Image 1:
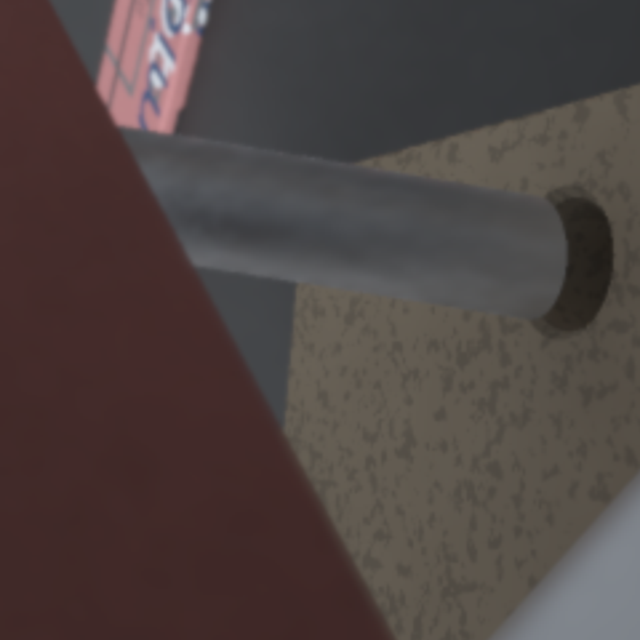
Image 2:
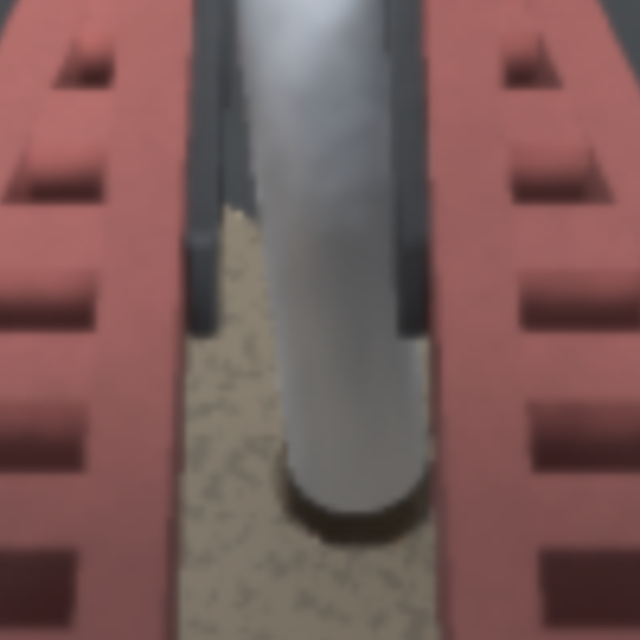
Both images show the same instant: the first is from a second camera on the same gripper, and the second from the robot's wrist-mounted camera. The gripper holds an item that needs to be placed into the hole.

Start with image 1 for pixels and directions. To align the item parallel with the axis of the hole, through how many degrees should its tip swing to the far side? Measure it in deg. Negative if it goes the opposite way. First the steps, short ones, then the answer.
If it were straight, the item would be seen about 57° from end-on
It's seen about 60° from end-on
Its tail end leans 60 - 57 = 3° to the far side, so its tip points to the near side
Answer: 3
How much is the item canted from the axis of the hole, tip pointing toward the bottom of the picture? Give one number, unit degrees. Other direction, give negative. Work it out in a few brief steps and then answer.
Tip at (530, 257)
20 mm back along its center line: (218, 205)
If it were straight, that would be at (226, 187)
The difference has a component of 18.7 px toward the bottom of the picture
At about 16.75 px/mm, that's 18.7 / 16.75 = 1.1 mm
Its tail end leans asin(1.1 / 20) = 3° that way, so its tip points toward the top of the picture
Answer: -3
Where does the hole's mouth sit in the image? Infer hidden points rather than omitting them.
(562, 261)
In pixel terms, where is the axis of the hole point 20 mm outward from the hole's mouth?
(259, 192)
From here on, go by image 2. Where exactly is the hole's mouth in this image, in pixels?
(359, 475)
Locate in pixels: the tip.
(357, 453)
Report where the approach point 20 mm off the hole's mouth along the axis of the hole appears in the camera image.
(363, 228)
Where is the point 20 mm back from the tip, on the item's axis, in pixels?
(332, 203)
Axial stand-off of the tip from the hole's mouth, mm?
2.1 mm
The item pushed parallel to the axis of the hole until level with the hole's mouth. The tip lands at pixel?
(357, 477)
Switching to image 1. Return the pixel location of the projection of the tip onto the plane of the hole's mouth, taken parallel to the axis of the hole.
(561, 264)
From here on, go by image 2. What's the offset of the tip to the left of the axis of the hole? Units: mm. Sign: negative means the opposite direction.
0.1
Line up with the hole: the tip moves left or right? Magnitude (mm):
0.1 mm right
